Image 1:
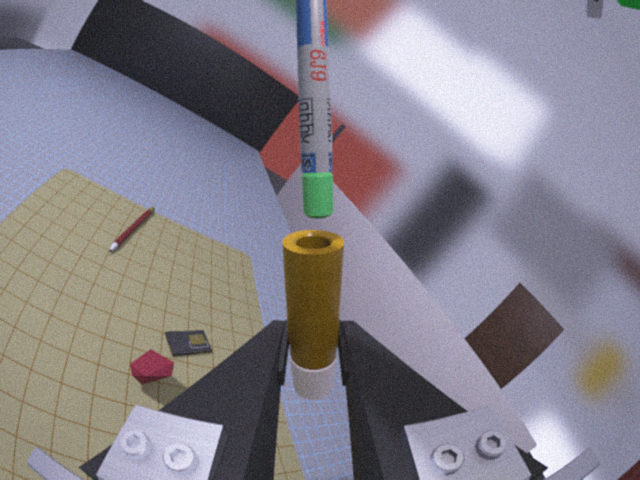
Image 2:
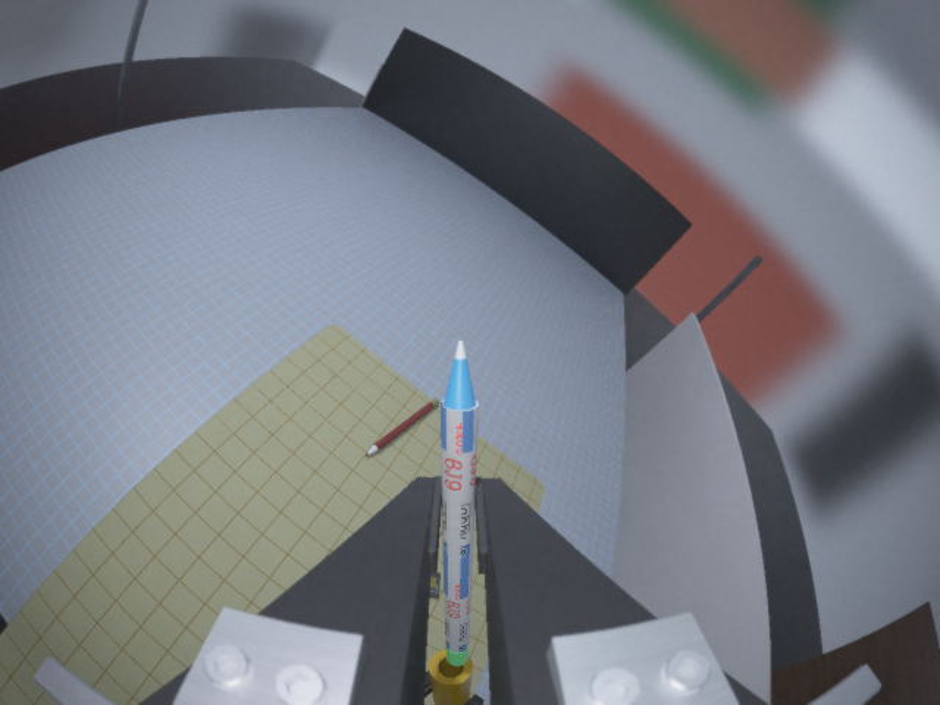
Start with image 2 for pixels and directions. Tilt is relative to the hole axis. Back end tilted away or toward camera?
away
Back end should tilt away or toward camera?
toward
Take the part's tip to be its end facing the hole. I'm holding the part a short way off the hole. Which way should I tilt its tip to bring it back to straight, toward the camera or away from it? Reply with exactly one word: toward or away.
away
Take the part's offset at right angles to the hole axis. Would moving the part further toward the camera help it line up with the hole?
Yes
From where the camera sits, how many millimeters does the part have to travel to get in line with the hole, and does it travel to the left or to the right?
2.3 mm, to the left
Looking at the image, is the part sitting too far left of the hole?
No
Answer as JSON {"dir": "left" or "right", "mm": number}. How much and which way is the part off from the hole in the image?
{"dir": "right", "mm": 2.3}
